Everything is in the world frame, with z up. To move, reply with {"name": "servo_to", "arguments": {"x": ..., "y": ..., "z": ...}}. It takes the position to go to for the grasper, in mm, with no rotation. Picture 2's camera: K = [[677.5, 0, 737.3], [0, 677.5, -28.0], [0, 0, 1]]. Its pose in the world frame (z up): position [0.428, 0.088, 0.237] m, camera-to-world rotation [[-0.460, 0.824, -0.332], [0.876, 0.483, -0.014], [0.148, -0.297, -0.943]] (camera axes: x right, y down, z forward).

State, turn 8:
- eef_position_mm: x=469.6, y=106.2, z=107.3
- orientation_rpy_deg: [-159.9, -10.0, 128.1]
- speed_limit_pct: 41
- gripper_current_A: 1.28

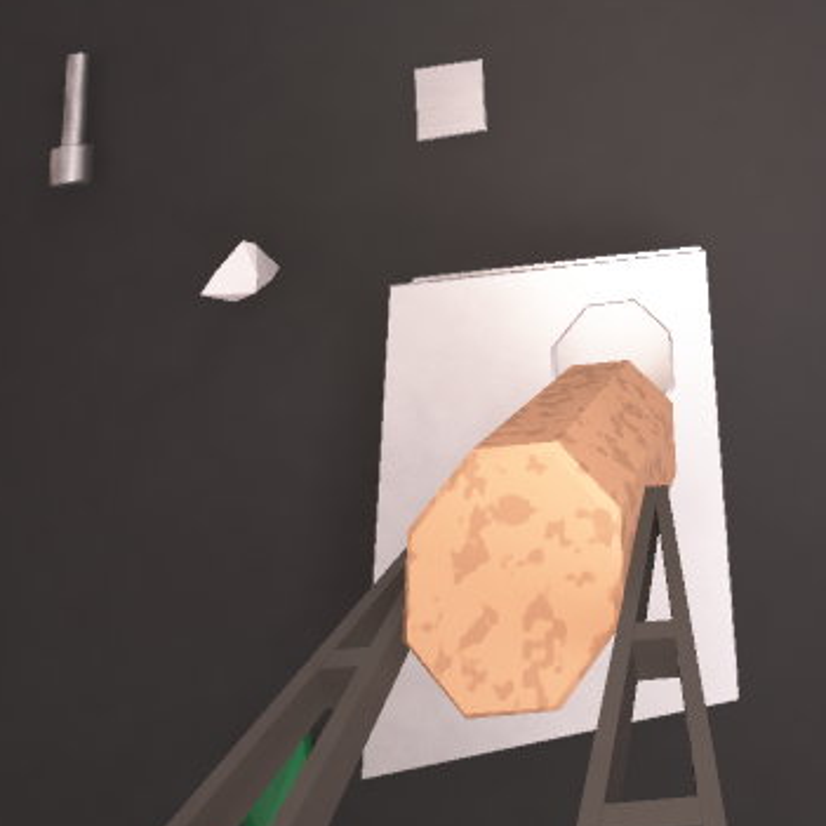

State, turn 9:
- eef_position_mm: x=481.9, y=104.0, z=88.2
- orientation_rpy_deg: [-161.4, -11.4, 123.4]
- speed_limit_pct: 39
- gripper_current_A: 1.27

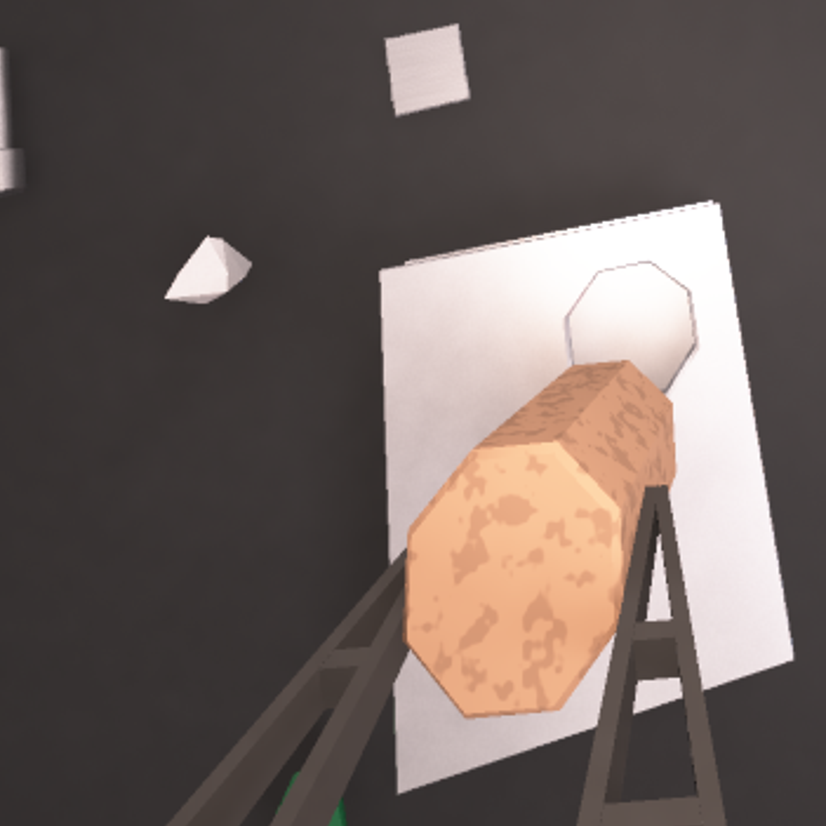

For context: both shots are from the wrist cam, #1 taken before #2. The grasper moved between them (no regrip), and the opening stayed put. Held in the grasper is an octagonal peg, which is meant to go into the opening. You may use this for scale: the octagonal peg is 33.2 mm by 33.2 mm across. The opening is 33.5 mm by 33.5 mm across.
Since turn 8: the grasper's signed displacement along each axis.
x=12.3, y=-2.2, z=-19.1
